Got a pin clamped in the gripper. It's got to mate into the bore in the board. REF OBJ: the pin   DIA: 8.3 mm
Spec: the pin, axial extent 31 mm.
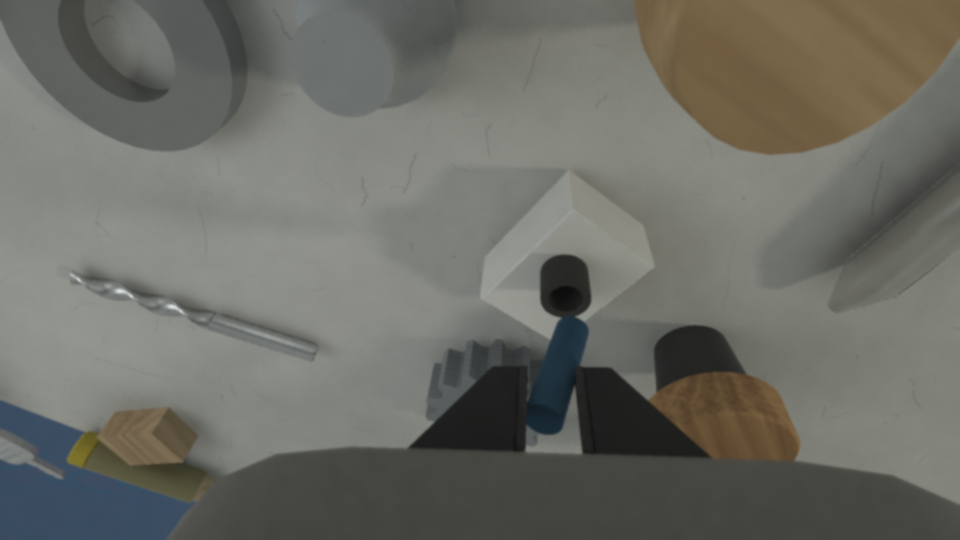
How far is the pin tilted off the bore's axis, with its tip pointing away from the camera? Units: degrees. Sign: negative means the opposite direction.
10
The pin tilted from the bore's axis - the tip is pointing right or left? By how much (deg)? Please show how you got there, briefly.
Tip at (572, 330)
30 mm back along its center line: (543, 417)
If it were straight, that would be at (580, 436)
The difference has a component of 34.8 px left
At about 4.97 px/mm, that's 34.8 / 4.97 = 7.0 mm
Its back end leans asin(7.0 / 30) = 13° that way, so its tip points right
=> 13 deg right
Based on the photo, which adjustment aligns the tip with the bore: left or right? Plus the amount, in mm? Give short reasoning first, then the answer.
Tip at (572, 330), bore at (565, 299)
Gap along the axis ≈ 11.2 mm
Pushed straight in, it lands at (570, 299)
Its miss has a component of 4.2 px right
Scale that way ≈ 3.8 px/mm
Offset = 4.2 / 3.8 = 1.1 mm
=> 1.1 mm left
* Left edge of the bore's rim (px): (548, 300)
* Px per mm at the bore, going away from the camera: 2.8
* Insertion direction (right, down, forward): [0.09, -0.63, 0.77]
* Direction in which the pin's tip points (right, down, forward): [0.34, -0.49, 0.80]
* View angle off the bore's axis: 43 deg
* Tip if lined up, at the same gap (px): (567, 330)
